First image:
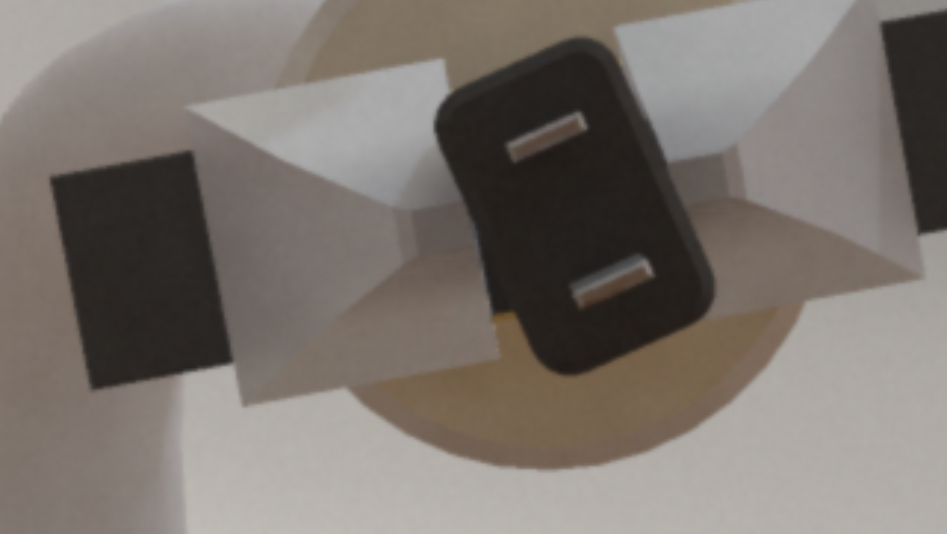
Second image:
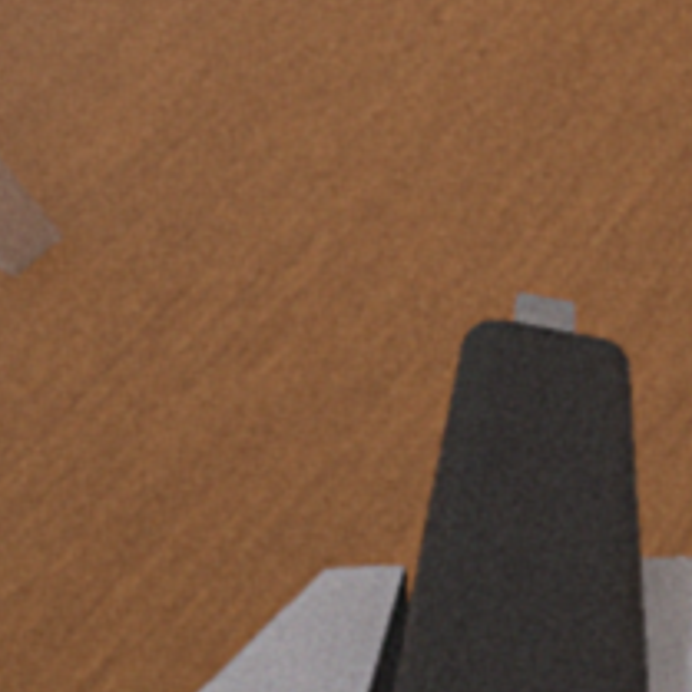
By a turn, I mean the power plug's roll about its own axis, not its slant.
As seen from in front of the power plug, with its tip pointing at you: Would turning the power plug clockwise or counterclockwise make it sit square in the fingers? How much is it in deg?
clockwise, 13.8 degrees

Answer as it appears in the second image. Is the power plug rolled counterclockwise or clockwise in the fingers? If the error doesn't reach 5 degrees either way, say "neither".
clockwise
